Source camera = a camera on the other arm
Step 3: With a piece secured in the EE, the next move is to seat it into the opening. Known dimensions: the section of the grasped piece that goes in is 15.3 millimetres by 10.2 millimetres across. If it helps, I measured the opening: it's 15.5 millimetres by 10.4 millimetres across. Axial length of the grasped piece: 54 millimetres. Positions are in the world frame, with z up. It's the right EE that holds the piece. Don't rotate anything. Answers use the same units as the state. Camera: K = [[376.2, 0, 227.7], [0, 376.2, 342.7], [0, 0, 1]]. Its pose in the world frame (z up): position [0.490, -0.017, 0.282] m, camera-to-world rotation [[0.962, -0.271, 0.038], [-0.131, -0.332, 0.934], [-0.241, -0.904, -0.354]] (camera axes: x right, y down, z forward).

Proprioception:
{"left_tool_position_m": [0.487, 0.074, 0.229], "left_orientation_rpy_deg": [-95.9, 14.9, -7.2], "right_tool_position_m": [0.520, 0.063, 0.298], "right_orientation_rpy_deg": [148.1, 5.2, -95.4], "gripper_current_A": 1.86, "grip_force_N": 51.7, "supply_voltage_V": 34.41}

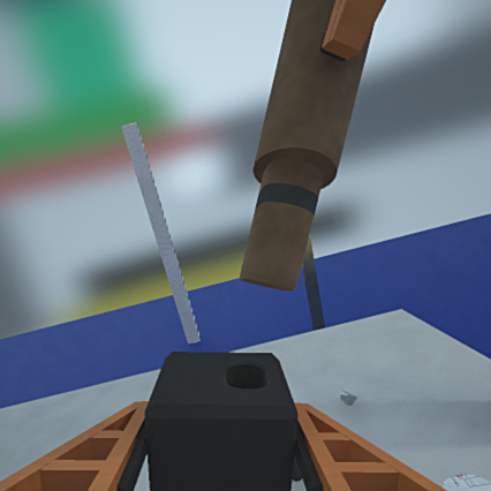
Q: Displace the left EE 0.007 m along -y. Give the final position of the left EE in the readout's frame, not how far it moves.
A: [0.487, 0.067, 0.229]

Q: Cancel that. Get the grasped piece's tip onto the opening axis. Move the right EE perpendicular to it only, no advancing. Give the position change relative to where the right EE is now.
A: [0.000, 0.015, 0.000]

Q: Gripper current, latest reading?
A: 1.86 A
